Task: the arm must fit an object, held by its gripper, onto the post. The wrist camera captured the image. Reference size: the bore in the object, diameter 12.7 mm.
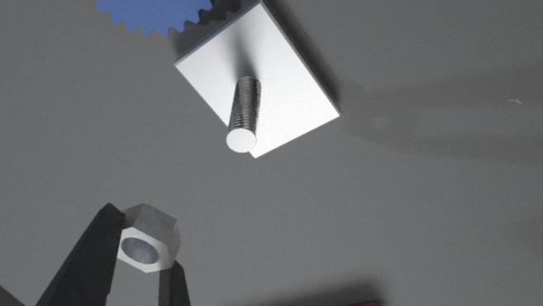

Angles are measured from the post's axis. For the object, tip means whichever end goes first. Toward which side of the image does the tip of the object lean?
Right

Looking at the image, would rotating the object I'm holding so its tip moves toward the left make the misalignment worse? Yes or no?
No

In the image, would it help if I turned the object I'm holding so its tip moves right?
No

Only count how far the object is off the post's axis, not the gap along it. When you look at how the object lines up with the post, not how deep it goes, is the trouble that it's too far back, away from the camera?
Yes

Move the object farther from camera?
No

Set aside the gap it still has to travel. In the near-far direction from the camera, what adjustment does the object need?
Move it nearer the camera.

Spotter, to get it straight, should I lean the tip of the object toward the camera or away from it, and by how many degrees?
Away from the camera, 3°

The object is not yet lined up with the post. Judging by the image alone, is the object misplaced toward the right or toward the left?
Toward the left

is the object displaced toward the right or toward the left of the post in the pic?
toward the left

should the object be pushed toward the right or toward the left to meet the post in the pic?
toward the right
